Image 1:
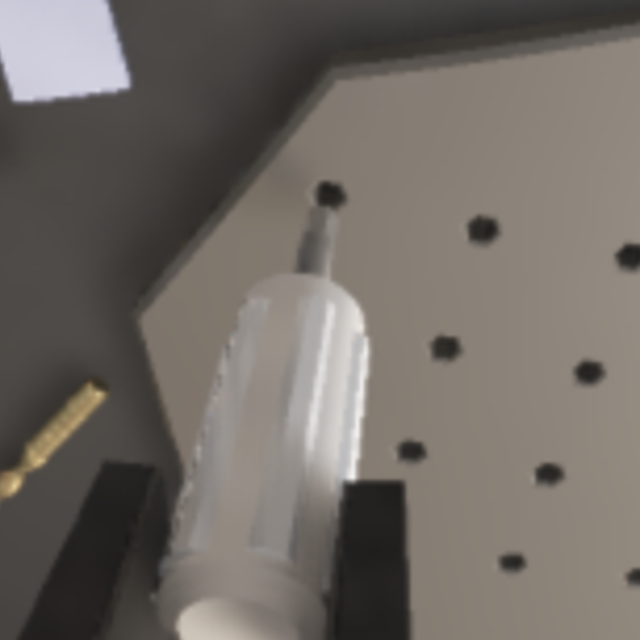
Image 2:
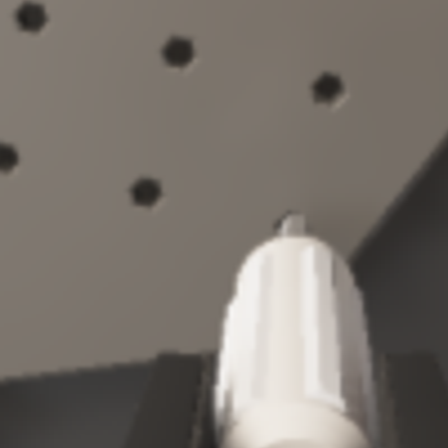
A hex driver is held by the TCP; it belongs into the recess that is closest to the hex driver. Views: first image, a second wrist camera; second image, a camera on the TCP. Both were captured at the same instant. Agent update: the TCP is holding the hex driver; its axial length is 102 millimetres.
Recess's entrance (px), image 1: (327, 196)
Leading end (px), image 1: (321, 217)
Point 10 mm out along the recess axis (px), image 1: (322, 221)
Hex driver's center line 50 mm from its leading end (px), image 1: (290, 376)
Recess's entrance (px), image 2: (292, 229)
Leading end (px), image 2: (295, 228)
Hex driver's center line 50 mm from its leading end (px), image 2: (295, 324)
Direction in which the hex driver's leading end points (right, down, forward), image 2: [0.00, -0.29, 0.96]
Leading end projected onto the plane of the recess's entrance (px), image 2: (295, 220)
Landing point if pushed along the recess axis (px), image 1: (324, 204)

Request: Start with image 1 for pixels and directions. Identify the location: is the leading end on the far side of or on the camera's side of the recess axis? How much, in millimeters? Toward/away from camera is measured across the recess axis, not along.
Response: Far side, 2 mm

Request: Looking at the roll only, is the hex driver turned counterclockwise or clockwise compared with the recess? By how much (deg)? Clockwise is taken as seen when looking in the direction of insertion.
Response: Unclear from this view: somewhere between 7.0° clockwise and 29.0° counterclockwise. A closer look or another angle would help.

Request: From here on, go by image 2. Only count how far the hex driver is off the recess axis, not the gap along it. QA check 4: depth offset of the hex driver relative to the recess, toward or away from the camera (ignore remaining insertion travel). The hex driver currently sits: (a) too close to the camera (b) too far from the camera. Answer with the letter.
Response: a

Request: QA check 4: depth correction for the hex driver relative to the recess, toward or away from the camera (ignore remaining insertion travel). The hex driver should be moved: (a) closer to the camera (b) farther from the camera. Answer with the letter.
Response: b
